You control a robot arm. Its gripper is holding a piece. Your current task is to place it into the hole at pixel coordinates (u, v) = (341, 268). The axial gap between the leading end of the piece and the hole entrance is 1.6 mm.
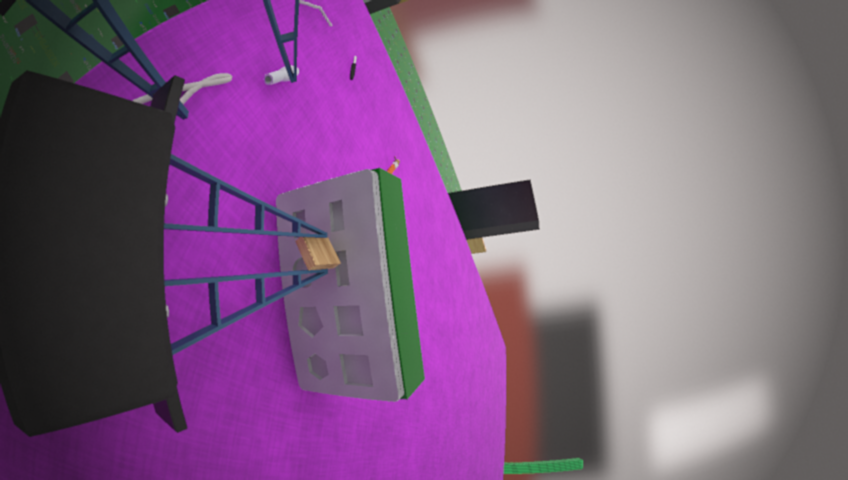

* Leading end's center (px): [330, 252]
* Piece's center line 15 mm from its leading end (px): [317, 252]
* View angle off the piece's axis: 34°
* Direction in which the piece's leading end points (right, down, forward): [0.28, 0.03, 0.96]
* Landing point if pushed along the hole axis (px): [332, 252]
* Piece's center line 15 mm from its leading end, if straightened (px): [316, 252]
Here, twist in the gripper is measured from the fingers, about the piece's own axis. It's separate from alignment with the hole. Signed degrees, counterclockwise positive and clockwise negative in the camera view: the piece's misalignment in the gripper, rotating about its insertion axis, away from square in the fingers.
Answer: 31°
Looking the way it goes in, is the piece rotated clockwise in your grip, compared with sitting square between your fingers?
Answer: No
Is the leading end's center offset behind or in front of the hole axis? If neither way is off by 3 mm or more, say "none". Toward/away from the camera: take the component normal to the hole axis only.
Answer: Behind
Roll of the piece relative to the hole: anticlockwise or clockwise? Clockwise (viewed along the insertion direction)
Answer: Anticlockwise
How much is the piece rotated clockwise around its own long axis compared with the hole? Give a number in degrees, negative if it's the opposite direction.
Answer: -24
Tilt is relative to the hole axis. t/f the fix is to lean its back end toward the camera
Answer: false
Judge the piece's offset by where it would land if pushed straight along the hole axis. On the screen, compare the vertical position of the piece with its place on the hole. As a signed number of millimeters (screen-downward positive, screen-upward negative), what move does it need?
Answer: +10.9 mm
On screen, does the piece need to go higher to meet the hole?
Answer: No
